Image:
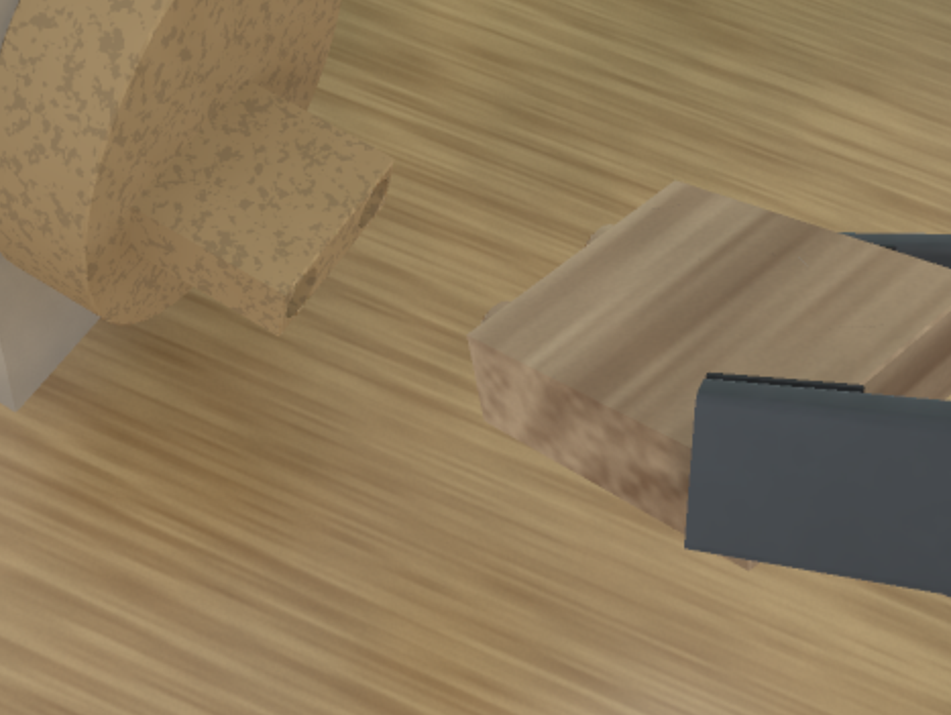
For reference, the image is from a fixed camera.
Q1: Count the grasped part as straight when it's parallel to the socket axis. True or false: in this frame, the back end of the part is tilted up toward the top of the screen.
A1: True
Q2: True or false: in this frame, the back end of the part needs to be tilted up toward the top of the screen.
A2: False
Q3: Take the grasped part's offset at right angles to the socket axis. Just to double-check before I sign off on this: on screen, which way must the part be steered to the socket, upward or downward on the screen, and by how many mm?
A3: Downward, 11.0 mm
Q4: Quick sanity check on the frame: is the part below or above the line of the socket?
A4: Above
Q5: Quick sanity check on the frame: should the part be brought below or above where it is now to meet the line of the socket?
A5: Below
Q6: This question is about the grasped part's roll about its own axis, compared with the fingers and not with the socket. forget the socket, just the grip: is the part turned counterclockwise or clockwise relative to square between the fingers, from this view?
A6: counterclockwise
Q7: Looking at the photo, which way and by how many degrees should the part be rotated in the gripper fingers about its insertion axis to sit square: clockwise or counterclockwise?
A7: clockwise, 21°
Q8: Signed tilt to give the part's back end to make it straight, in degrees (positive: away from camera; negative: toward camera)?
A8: +33°
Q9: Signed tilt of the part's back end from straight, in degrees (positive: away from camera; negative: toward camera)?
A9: -33°
